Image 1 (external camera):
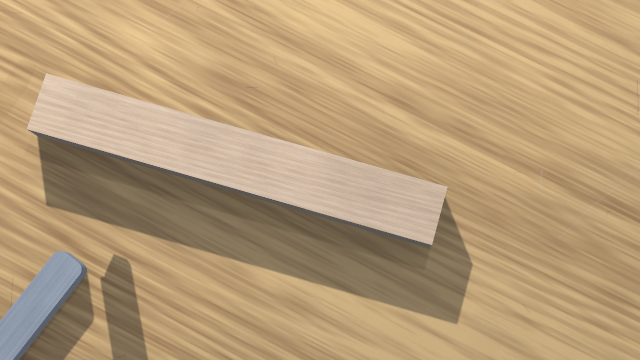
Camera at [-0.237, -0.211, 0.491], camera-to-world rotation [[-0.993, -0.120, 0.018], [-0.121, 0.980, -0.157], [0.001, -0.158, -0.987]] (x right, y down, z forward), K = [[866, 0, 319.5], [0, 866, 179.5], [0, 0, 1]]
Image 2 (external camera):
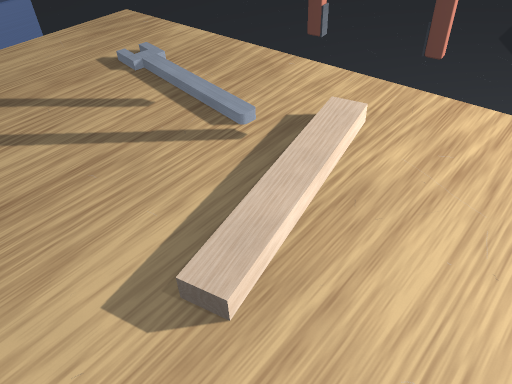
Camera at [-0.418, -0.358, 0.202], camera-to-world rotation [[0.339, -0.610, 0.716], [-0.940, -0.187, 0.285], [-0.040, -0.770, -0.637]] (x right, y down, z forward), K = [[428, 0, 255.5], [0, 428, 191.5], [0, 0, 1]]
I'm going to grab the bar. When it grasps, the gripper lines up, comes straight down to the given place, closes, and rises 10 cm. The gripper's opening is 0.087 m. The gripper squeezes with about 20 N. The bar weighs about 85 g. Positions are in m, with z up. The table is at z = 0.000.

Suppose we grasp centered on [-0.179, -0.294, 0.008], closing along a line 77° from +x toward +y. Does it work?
Yes.
